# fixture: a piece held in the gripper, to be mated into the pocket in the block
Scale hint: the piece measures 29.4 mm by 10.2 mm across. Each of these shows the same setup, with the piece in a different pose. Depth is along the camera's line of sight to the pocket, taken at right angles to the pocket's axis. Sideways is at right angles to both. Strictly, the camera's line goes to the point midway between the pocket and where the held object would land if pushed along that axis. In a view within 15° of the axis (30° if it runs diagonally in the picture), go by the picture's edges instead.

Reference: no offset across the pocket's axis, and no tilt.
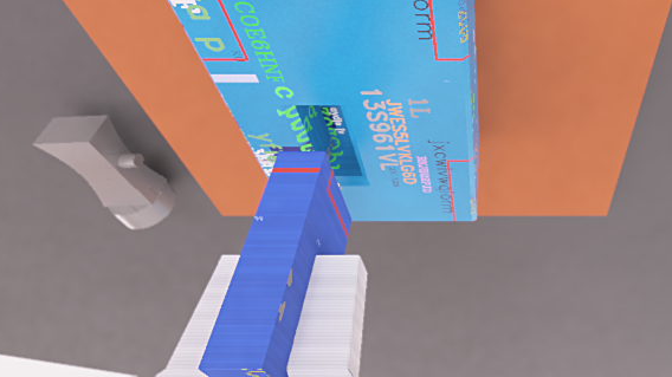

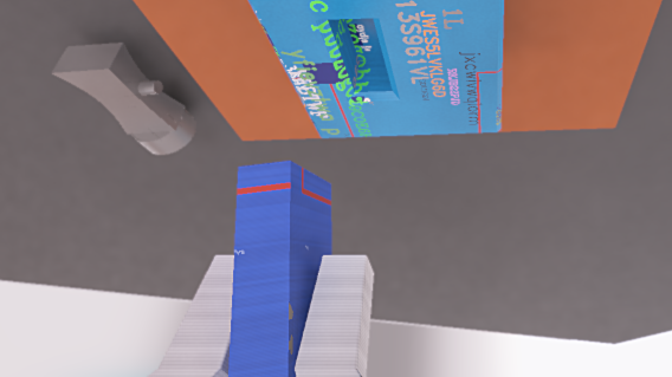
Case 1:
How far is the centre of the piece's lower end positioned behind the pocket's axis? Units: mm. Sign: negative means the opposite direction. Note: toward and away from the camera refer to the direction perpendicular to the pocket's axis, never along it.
+6
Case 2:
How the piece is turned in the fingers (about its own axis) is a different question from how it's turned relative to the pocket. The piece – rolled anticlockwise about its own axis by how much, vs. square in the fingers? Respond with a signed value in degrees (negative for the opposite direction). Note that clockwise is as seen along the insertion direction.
-2
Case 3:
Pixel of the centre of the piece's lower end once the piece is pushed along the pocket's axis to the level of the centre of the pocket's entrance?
(313, 70)

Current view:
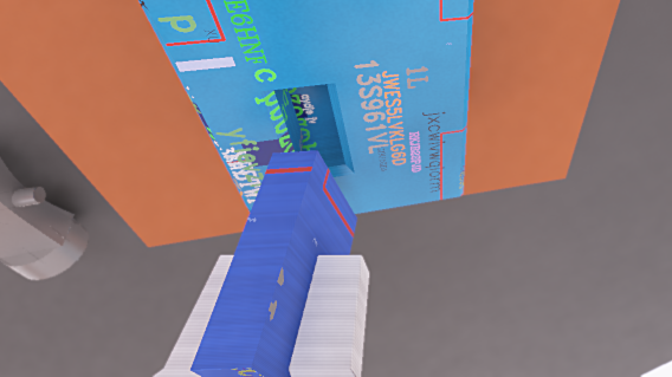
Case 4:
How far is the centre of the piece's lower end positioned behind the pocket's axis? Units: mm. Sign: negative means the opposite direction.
+12
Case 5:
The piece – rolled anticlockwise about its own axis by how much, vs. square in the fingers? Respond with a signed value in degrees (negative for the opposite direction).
+6
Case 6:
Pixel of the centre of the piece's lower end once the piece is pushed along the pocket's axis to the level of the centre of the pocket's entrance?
(318, 167)

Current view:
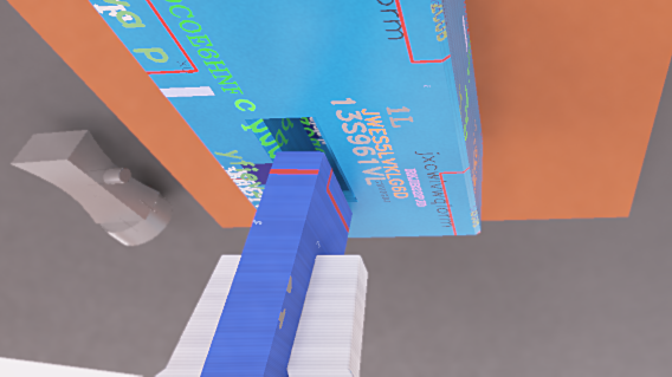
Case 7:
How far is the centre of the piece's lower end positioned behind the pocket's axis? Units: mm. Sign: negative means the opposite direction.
+7
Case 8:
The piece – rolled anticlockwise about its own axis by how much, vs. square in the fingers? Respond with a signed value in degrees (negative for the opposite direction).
0
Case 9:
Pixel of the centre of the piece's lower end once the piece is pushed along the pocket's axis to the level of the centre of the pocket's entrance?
(319, 182)

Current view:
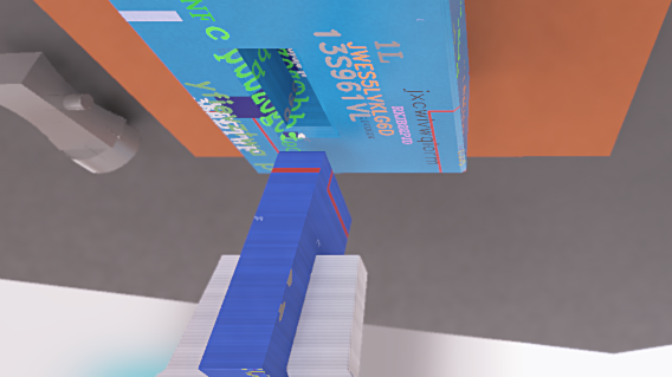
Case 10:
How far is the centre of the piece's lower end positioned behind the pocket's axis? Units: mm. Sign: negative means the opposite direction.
+21
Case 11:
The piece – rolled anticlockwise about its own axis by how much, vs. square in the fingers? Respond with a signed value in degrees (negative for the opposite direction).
0
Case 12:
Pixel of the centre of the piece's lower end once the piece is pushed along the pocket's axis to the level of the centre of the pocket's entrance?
(326, 150)
